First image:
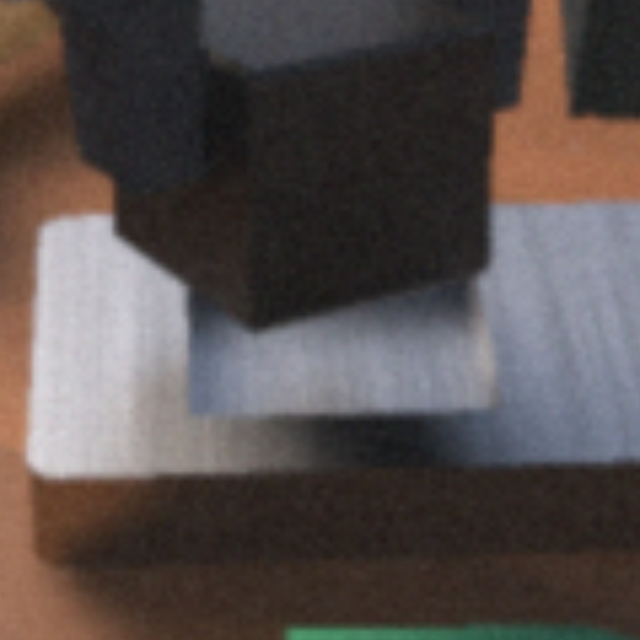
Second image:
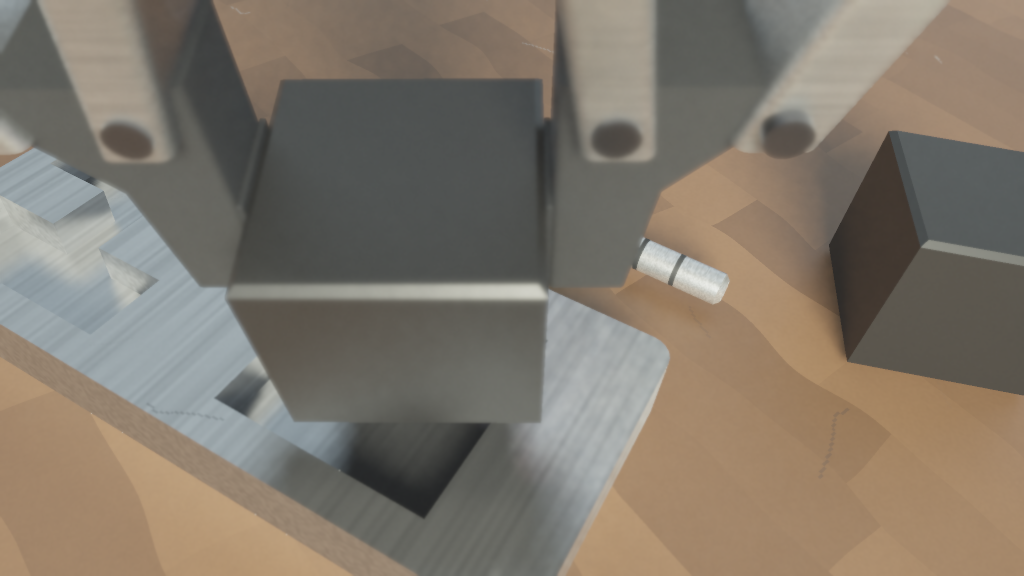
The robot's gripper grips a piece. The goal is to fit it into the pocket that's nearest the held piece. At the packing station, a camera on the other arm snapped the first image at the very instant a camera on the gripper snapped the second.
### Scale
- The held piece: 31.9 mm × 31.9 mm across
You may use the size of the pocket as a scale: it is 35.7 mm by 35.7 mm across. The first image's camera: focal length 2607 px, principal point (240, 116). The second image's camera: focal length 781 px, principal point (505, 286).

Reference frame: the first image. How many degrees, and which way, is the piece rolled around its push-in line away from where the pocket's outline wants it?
29° counterclockwise.
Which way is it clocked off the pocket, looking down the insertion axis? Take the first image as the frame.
Counterclockwise
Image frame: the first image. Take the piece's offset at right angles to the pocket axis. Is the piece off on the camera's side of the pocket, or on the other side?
the camera's side
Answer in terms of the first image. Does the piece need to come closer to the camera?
No.
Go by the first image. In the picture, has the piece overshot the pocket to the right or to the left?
It has overshot to the left.
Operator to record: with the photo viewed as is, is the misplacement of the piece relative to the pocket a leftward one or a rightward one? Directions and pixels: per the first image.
Leftward
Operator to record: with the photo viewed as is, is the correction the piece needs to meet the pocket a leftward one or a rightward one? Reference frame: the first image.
Rightward
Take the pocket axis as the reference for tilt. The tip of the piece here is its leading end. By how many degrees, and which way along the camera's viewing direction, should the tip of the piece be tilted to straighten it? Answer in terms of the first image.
11° away from the camera
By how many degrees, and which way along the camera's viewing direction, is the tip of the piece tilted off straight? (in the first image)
11° toward the camera
